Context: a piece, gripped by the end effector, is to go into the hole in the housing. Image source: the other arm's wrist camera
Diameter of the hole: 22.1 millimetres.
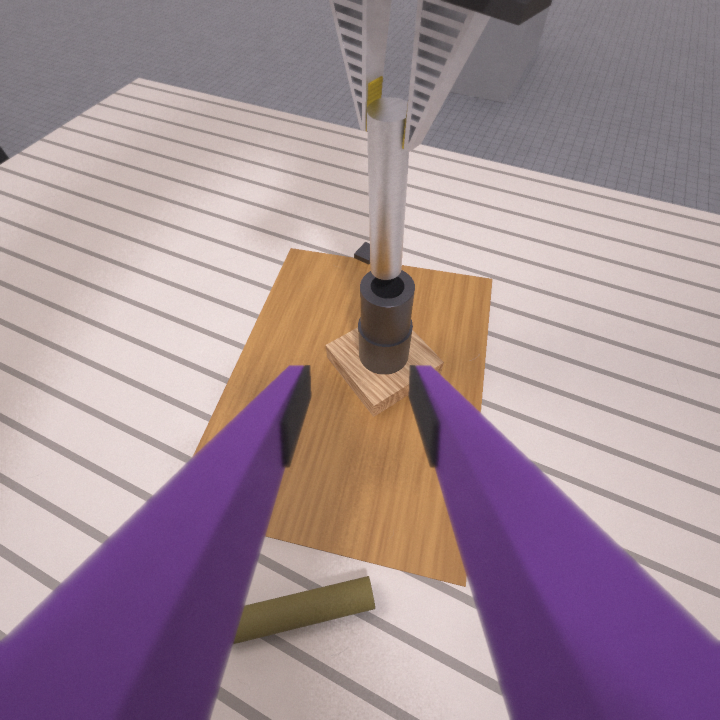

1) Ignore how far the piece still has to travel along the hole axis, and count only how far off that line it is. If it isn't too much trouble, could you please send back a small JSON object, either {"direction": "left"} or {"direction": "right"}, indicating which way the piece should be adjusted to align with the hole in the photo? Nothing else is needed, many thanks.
{"direction": "right"}
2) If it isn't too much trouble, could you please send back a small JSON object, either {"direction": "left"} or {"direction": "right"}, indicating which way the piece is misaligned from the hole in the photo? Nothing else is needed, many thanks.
{"direction": "left"}
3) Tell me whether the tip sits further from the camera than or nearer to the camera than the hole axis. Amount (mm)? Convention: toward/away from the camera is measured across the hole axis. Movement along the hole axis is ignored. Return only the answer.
5 mm further
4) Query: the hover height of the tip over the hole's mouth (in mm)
11
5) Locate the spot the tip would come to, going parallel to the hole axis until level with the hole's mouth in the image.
(385, 280)
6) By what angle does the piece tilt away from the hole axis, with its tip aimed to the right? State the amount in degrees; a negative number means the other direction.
1
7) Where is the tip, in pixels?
(385, 268)
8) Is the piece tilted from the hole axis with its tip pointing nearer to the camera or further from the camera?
Further
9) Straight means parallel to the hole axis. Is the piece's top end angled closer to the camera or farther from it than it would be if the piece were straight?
It's angled closer to the camera.
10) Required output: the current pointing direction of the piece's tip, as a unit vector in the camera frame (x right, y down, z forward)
[0.04, 0.52, 0.85]
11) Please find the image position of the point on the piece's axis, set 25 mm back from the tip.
(386, 238)
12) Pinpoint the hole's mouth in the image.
(387, 285)
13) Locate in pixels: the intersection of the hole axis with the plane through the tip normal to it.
(388, 273)
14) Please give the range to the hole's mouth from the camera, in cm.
28.4 cm
